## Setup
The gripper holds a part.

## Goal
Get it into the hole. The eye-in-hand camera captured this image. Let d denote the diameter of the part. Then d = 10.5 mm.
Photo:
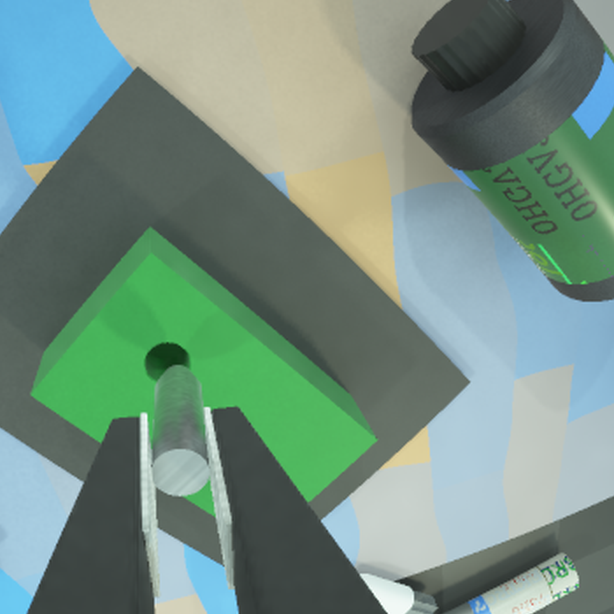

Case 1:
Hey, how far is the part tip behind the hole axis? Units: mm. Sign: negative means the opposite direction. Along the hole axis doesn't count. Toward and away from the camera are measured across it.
0.0
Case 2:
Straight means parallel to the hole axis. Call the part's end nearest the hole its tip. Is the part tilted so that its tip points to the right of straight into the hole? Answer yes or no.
yes
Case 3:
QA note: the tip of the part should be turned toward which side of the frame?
Left
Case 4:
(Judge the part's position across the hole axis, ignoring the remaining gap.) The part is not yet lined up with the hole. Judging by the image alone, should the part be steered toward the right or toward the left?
Toward the left
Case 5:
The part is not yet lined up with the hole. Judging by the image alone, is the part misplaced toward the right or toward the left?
Toward the right
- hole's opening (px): (167,363)
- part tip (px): (177,378)
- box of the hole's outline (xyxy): [144, 343, 189, 383]
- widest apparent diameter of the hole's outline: 45 px
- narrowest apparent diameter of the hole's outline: 40 px
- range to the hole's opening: 15.0 cm
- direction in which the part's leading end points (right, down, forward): [-0.05, -0.44, 0.90]
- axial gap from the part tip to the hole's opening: 8.1 mm
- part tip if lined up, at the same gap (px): (168,379)
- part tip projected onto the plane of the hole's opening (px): (176,362)
